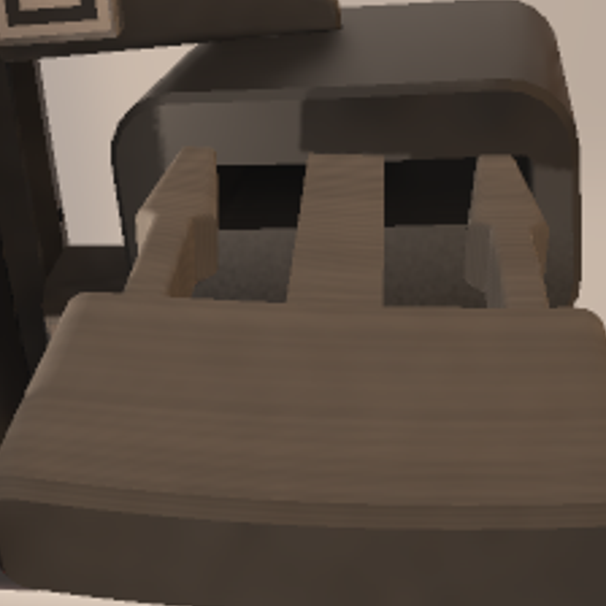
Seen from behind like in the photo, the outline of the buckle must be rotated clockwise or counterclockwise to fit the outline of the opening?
counterclockwise

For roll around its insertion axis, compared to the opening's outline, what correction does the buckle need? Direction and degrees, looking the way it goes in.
Counterclockwise 6°

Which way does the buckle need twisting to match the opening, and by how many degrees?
Counterclockwise, 6°

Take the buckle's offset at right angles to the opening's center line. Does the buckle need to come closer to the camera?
No.

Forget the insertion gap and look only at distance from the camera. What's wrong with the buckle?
Too close to the camera.

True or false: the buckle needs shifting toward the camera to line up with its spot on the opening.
False

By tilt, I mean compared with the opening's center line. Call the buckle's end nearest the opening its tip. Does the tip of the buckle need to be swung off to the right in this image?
Yes.

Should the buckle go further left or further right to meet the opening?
right

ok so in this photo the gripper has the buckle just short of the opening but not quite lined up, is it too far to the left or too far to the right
too far to the left

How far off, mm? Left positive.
2.4 mm

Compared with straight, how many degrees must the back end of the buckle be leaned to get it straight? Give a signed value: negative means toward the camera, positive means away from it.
-3°

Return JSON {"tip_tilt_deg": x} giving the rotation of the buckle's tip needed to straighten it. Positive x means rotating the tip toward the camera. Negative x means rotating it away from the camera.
{"tip_tilt_deg": -3}

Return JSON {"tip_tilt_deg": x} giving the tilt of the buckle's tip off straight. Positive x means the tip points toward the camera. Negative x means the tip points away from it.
{"tip_tilt_deg": 3}
